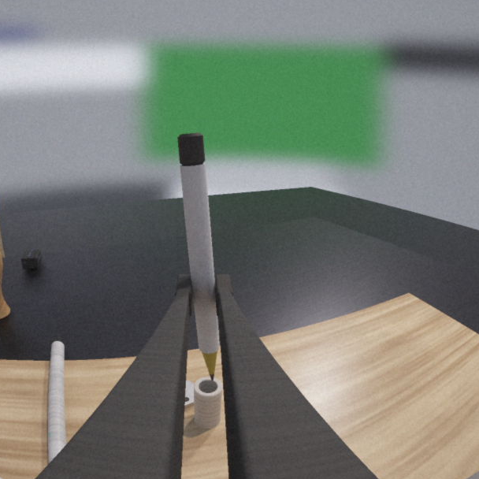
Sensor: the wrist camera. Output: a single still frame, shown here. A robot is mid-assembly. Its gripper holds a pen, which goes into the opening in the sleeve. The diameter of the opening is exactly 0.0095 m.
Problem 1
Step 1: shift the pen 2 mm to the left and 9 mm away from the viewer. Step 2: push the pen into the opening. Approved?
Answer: No. Swing the pen's tail end 5° to the right, pivoting on its lower end. Then make that move, and slide it straight in.
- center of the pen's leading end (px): [212, 380]
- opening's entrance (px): [208, 386]
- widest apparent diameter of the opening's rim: 19 px
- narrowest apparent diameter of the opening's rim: 13 px
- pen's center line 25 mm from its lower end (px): [208, 337]
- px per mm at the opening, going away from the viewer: 1.4
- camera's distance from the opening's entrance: 16.0 cm

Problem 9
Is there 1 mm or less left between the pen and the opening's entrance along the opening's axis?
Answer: no
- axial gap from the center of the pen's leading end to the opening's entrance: 14 mm
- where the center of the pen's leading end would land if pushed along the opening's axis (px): [211, 399]
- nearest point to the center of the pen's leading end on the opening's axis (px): [208, 366]
